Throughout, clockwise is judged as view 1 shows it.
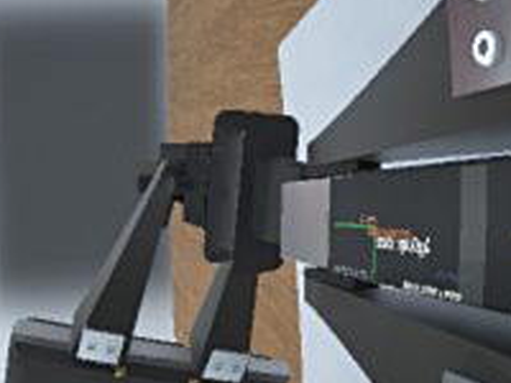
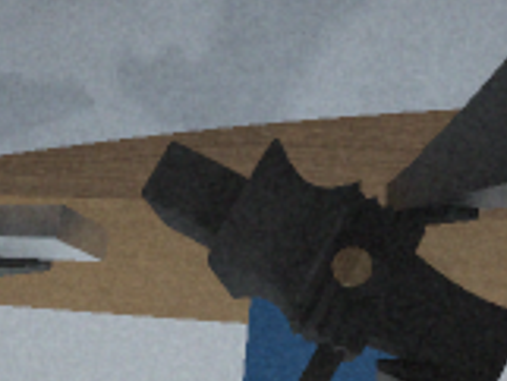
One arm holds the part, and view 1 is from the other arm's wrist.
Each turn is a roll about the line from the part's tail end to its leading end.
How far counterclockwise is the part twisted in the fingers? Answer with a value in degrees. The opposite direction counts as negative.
+11
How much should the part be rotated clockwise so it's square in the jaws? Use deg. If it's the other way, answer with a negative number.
+11
